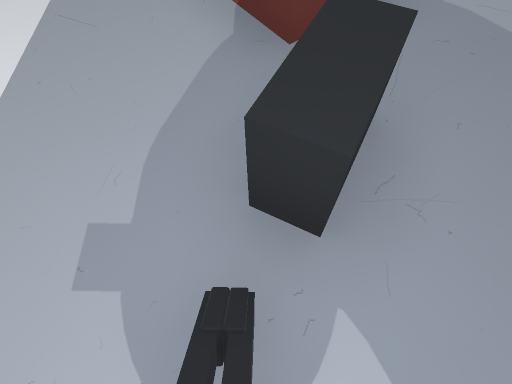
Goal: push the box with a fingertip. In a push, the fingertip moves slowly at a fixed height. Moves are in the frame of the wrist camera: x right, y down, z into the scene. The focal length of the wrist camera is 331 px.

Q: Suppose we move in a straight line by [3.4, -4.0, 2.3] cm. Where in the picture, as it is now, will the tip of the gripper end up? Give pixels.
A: [318, 184]

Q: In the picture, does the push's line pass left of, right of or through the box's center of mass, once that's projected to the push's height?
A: Right of it

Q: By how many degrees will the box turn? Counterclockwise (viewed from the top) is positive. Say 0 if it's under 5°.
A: 13

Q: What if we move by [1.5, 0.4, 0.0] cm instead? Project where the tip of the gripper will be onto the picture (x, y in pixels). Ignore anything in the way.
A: [274, 316]

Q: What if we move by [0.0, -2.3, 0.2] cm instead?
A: [230, 233]
